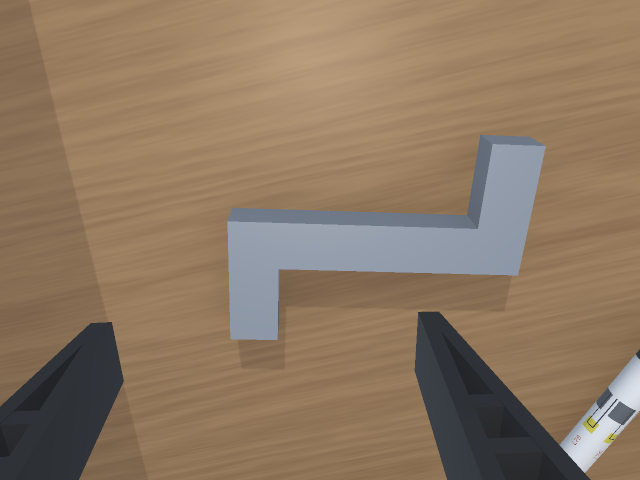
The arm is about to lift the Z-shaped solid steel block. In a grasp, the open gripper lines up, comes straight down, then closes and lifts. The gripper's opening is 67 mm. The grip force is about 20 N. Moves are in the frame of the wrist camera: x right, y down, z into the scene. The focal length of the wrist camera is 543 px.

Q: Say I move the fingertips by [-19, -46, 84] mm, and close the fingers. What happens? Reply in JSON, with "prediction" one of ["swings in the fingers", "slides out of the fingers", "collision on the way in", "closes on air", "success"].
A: {"prediction": "closes on air"}

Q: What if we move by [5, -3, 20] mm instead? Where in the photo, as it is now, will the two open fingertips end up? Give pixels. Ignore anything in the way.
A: [166, 324] and [421, 315]

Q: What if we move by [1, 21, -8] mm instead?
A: [110, 458] and [429, 446]

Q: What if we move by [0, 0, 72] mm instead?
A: [193, 310] and [380, 304]
